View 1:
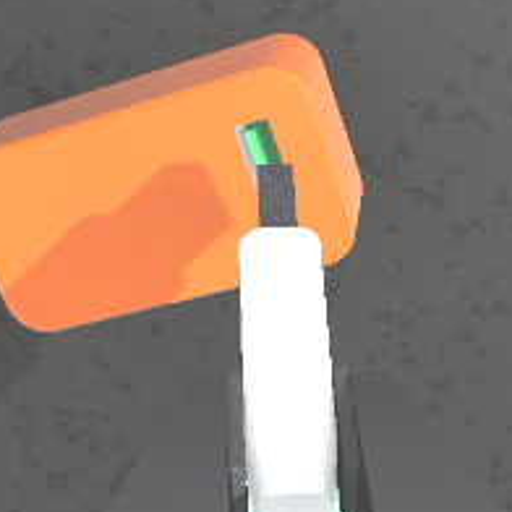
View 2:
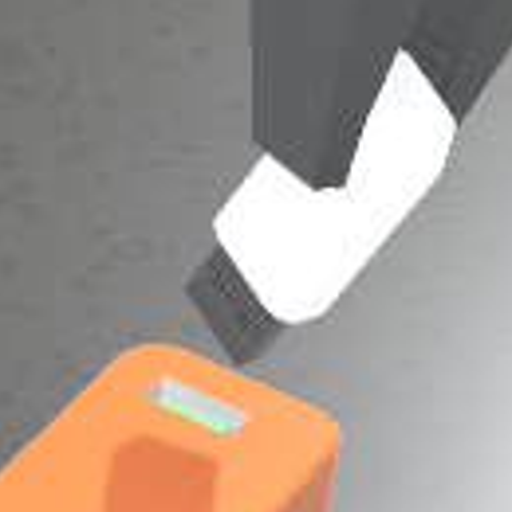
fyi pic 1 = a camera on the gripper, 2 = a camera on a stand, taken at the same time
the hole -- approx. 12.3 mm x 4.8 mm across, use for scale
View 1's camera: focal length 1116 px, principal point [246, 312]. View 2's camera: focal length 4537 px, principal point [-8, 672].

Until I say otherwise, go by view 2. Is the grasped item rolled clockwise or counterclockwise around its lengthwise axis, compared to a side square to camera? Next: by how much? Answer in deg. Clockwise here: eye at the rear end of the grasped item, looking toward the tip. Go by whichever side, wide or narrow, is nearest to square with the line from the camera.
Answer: 24.1 deg clockwise
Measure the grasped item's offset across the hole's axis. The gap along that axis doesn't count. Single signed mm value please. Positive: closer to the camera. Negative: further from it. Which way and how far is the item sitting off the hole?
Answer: -2.4
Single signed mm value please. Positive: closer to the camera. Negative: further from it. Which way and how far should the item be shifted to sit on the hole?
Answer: 2.4
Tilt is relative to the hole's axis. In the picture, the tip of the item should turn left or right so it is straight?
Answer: right
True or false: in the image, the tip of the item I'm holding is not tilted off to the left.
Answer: False
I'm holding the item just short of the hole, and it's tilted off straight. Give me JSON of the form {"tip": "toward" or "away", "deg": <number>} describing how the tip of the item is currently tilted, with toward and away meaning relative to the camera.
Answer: {"tip": "away", "deg": 9.4}
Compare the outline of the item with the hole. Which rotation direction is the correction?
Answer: Counterclockwise
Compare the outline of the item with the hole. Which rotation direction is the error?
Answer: Clockwise
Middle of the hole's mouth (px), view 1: [265, 164]
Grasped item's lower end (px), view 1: [275, 196]
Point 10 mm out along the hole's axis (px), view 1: [254, 194]
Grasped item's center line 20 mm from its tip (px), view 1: [282, 322]
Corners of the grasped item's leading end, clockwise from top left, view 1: [256, 163], [293, 161], [293, 226], [259, 228]
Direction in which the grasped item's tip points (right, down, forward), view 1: [-0.03, -0.80, 0.60]
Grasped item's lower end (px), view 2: [221, 324]
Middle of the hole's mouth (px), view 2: [197, 405]
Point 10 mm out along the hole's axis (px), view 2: [205, 341]
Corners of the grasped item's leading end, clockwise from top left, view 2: [181, 289], [208, 280], [262, 359], [235, 368]
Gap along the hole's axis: 11.1 mm
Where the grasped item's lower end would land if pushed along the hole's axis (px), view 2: [212, 395]
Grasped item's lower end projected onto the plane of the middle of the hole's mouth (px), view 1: [286, 162]
